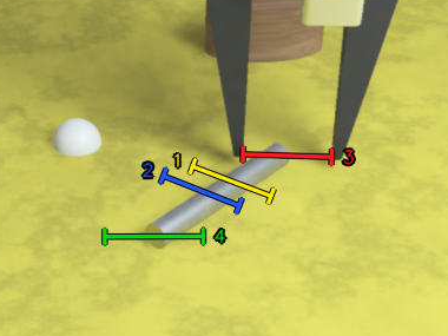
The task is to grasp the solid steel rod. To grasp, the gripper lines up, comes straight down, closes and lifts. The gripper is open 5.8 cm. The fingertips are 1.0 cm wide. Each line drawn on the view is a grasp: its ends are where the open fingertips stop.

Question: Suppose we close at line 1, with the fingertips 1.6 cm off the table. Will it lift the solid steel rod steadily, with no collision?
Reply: No.
